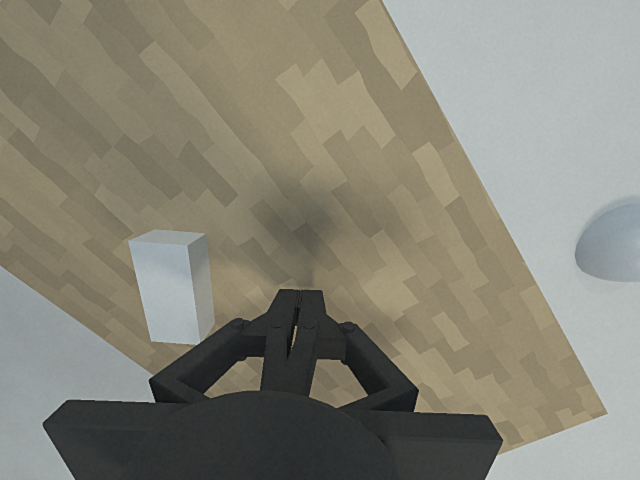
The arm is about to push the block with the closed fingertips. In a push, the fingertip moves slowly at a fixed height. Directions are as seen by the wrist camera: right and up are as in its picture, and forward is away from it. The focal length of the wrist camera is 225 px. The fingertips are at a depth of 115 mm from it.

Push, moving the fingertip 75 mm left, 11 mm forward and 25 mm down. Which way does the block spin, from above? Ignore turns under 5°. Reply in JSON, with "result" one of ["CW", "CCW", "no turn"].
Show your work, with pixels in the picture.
The push goes from [300, 298] to [167, 338].
In the picture, it goes mostly left.
The center of mass is at [178, 288].
The push's line passes below the center of mass.
Pushing left, below the center of mass, turns it clockwise.
Answer: {"result": "CW"}

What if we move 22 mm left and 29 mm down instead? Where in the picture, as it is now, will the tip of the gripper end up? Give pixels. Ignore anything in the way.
[256, 355]
